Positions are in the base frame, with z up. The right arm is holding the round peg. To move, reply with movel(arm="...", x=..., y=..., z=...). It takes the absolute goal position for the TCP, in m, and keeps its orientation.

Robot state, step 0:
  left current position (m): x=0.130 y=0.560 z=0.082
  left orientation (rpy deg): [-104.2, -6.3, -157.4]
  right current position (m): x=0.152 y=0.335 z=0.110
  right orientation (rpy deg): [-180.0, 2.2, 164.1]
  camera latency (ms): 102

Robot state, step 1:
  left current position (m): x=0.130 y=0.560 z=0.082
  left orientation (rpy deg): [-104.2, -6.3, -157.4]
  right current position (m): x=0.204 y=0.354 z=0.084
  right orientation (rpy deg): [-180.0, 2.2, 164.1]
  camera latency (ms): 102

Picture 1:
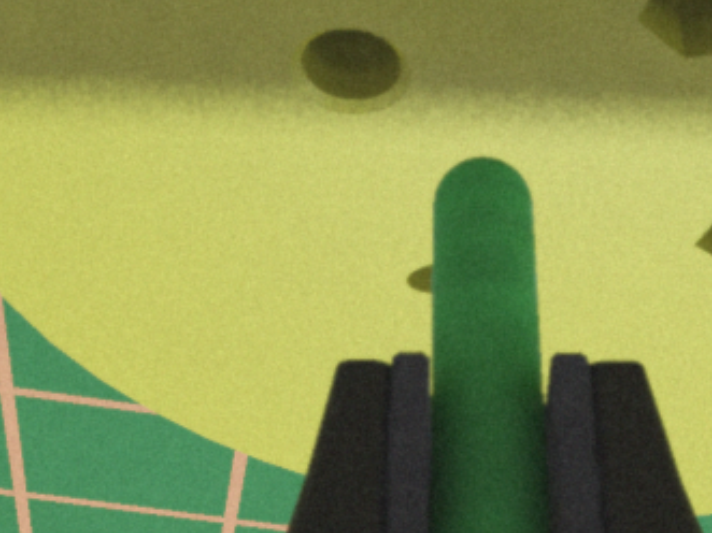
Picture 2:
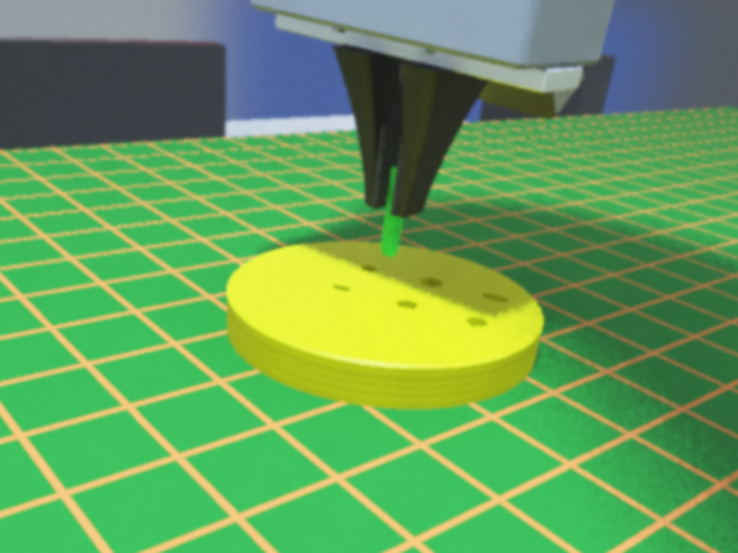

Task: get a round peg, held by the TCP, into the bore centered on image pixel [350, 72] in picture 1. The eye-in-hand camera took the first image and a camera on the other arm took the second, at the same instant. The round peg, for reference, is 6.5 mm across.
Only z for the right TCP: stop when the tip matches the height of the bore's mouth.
movel(arm="right", x=0.204, y=0.354, z=0.077)
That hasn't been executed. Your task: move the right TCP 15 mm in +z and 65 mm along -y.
movel(arm="right", x=0.204, y=0.289, z=0.099)
